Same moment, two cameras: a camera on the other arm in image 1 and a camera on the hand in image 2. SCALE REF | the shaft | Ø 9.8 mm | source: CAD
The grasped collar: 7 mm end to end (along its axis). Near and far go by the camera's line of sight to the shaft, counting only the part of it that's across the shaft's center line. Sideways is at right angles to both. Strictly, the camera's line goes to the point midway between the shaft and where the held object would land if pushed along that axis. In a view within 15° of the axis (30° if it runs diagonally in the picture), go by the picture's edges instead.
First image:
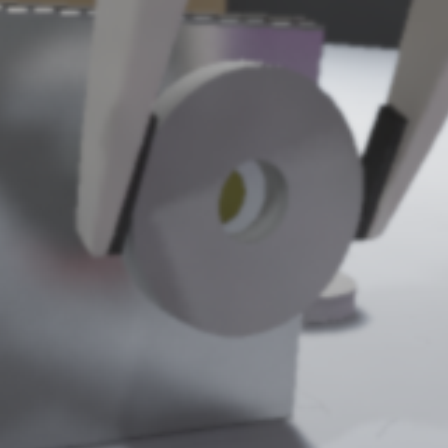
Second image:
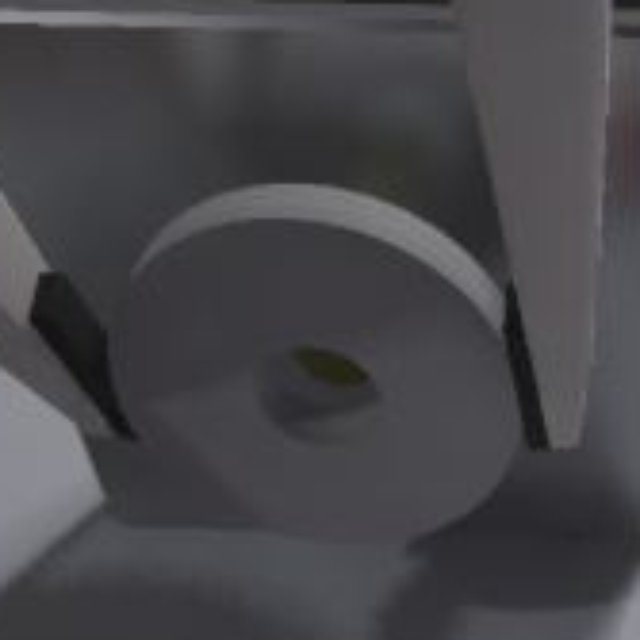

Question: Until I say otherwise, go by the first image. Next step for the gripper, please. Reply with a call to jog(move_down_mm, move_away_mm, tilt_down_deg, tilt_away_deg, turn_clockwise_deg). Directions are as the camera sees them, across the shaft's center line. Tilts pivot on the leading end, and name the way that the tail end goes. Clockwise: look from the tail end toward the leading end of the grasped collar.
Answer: jog(0.8, 0.1, 0, -1, 0)
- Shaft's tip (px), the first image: [219, 195]
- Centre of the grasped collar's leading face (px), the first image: [231, 193]
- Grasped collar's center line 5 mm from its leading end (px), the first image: [248, 199]
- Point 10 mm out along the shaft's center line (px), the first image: [253, 207]
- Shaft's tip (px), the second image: [336, 350]
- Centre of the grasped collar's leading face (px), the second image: [331, 360]
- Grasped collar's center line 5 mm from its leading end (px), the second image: [322, 389]
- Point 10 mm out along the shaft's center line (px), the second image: [316, 406]
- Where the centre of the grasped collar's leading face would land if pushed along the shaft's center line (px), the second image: [336, 344]
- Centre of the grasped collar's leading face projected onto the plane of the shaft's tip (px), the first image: [221, 190]

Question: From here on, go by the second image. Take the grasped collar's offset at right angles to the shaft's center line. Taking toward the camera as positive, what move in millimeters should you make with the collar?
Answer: -1 mm

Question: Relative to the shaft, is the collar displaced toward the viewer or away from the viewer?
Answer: Toward the viewer
